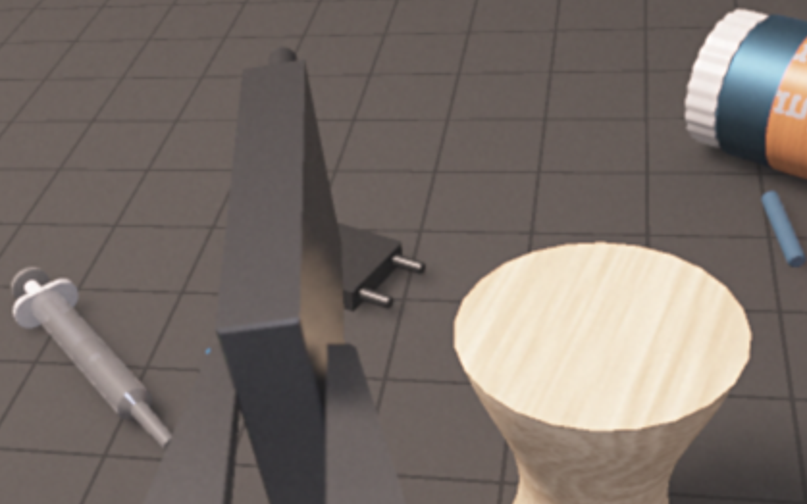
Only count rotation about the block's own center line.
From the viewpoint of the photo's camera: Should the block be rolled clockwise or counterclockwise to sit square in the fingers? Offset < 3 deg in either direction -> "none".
Clockwise
